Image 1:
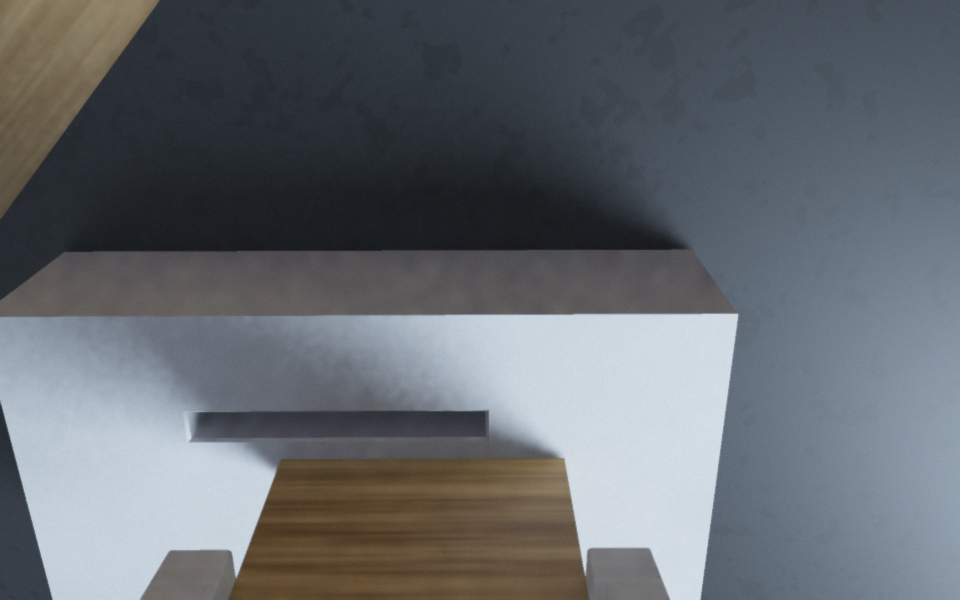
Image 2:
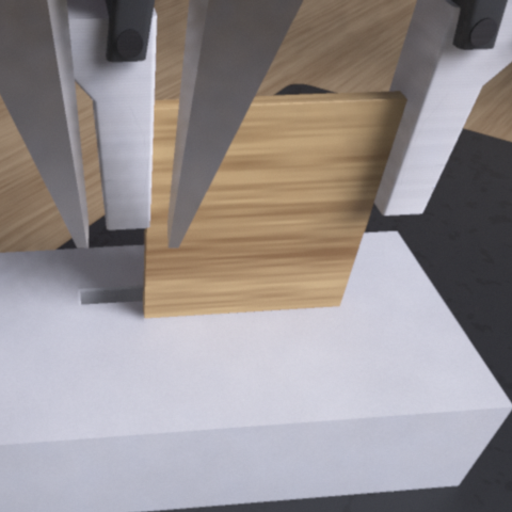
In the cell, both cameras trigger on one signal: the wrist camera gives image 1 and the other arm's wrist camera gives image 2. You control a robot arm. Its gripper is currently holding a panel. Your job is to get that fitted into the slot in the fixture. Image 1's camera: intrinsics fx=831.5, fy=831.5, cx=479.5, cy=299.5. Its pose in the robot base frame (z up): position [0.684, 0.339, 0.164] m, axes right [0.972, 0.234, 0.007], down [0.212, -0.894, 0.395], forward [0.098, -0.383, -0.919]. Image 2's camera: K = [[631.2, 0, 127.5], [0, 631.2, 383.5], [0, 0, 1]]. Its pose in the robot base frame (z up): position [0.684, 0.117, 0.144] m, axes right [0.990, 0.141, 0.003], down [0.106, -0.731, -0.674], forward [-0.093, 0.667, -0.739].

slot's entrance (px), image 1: x=337, y=426
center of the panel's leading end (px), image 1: x=423, y=466
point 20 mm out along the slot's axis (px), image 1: x=318, y=492
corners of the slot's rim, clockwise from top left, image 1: x=185, y=413, x=485, y=412, x=485, y=438, x=190, y=439
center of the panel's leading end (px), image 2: x=241, y=308
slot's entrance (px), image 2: x=179, y=290
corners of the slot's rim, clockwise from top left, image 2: x=80, y=290, x=273, y=278, x=278, y=291, x=81, y=303
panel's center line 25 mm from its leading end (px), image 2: x=255, y=228
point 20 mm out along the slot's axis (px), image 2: x=184, y=228
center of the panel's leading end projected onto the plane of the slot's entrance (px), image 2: x=241, y=308
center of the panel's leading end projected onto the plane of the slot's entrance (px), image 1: x=423, y=466

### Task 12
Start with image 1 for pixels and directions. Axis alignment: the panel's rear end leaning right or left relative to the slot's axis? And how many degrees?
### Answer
0.0°

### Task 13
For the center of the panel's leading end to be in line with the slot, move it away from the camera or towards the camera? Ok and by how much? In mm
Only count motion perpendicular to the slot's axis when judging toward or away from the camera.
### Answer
5.5 mm towards

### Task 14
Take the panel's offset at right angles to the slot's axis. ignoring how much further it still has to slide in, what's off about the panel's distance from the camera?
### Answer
it's too far
